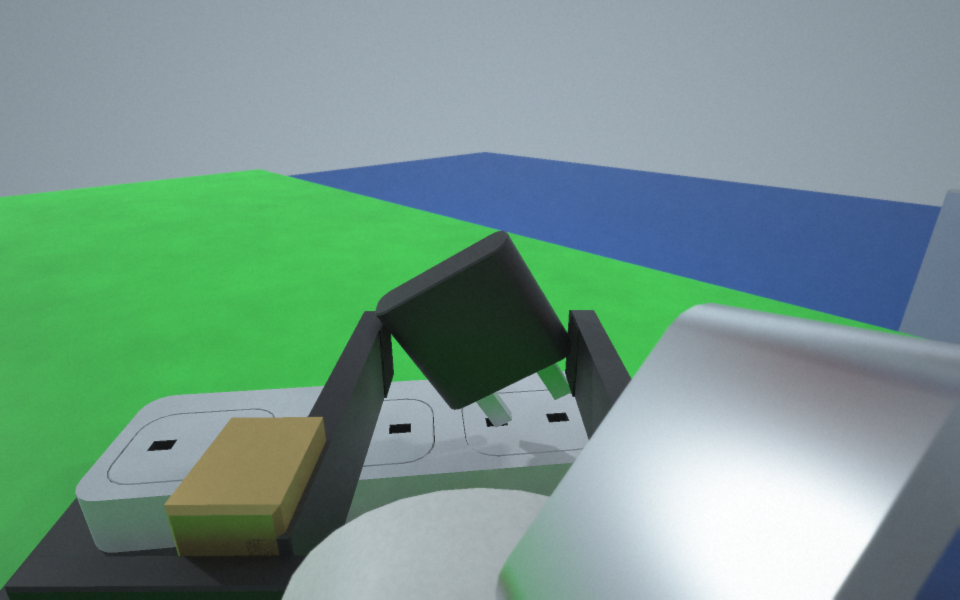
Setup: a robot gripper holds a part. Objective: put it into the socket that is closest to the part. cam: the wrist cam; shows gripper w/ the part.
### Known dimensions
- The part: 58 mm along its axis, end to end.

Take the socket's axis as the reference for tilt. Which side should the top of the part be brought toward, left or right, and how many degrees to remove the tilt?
Right, 29°
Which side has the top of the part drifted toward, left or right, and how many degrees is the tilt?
Left, 29°
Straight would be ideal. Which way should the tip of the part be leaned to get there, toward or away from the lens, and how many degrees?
Toward the lens, 10°
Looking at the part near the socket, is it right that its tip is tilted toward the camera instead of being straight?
No
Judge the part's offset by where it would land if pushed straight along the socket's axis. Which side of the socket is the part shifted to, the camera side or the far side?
The camera side, 9.0 mm.
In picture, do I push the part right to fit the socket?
No
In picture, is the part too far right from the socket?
Yes
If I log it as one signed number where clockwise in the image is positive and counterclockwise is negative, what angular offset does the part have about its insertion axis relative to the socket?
6°
